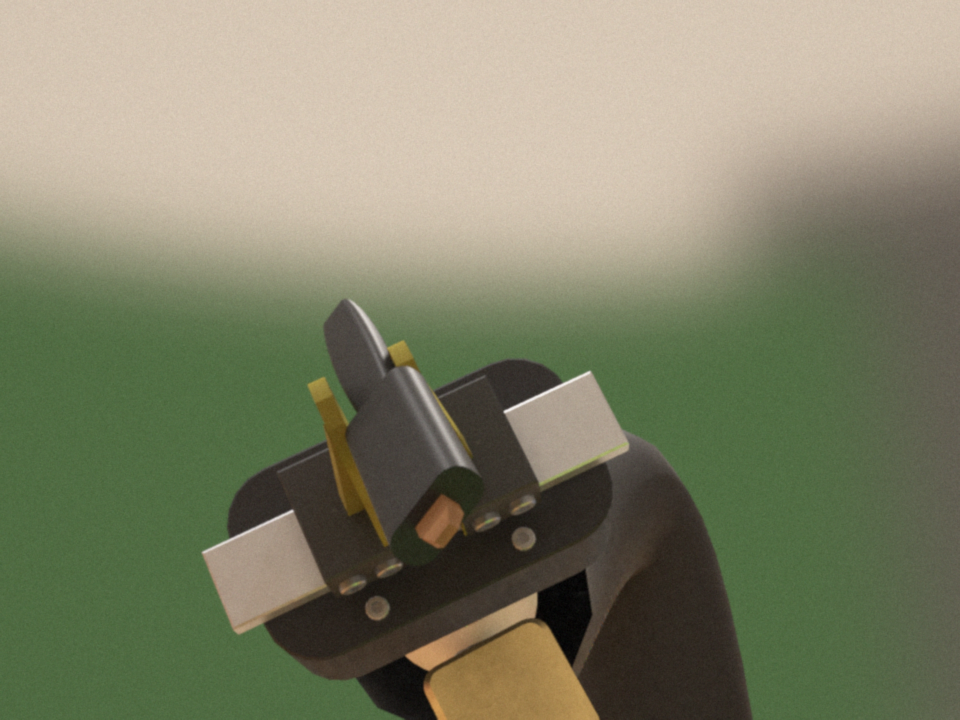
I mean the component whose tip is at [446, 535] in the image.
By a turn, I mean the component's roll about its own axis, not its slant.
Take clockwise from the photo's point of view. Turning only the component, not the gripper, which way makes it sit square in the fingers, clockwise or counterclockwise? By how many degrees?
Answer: Clockwise, 31°
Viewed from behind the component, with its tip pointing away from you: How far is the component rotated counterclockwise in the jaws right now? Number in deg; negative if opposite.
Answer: -31
